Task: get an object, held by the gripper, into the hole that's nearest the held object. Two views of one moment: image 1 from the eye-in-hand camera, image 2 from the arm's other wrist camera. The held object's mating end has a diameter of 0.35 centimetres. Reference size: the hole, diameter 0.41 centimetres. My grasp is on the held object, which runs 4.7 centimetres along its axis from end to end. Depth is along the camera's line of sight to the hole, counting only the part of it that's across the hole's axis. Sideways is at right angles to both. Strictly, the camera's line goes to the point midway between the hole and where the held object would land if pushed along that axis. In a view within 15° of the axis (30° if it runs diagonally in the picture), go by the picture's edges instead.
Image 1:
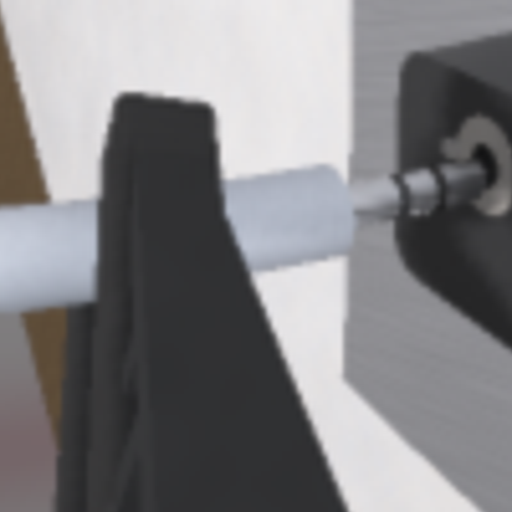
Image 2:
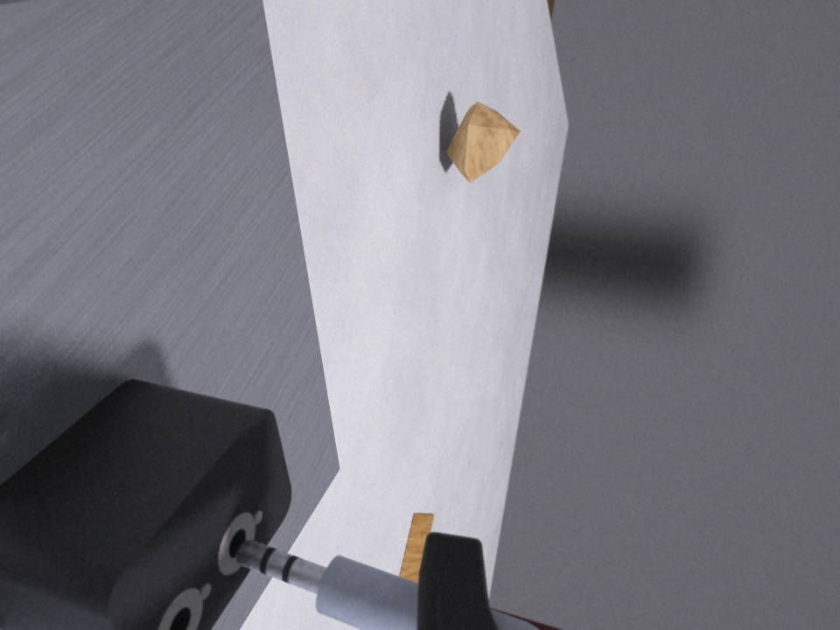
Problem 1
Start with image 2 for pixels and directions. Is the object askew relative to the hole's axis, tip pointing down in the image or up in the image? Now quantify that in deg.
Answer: up, 2.5°
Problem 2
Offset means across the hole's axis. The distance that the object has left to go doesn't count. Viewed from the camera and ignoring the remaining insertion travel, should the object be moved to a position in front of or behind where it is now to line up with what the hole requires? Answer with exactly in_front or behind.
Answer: behind
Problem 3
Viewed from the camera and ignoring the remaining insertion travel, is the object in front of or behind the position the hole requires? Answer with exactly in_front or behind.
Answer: in_front
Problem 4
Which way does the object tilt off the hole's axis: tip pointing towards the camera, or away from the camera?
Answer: towards
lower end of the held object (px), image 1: (477, 178)
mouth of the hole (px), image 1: (485, 165)
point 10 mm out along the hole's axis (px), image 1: (382, 192)
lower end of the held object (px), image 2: (241, 550)
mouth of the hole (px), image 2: (237, 543)
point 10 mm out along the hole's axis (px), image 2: (298, 562)
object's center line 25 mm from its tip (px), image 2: (406, 612)
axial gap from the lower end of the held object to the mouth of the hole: 1.5 mm
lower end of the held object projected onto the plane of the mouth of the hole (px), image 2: (232, 547)
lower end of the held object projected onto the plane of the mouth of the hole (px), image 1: (492, 174)
